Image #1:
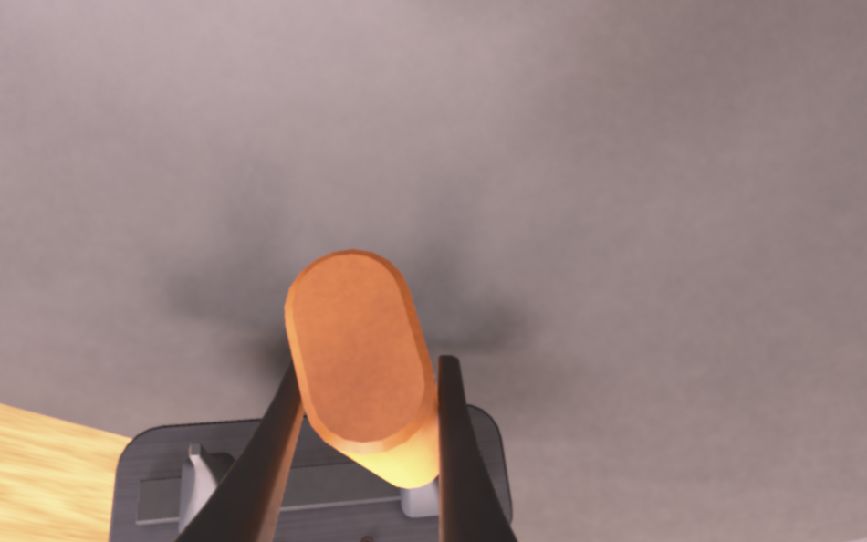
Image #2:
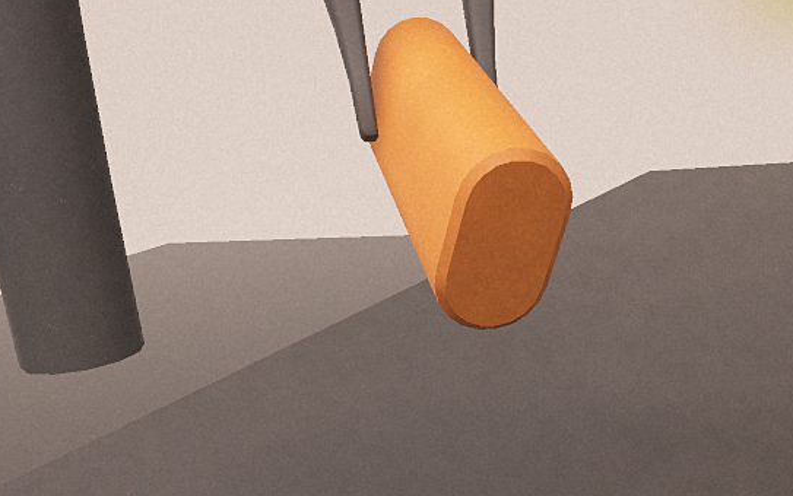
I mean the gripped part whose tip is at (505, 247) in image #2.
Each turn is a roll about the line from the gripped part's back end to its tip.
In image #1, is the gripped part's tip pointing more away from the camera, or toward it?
Away
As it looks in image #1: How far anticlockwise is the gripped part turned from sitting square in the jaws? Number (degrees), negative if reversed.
17.6
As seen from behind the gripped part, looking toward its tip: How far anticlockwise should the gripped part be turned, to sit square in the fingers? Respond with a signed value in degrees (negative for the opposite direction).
-17.6
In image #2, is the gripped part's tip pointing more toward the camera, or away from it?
Toward
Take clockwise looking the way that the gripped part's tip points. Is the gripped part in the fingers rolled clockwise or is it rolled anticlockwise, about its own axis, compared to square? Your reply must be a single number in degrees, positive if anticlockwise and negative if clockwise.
17.6
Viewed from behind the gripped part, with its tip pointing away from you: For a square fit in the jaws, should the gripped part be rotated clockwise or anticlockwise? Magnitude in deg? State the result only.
Clockwise, 17.6 degrees
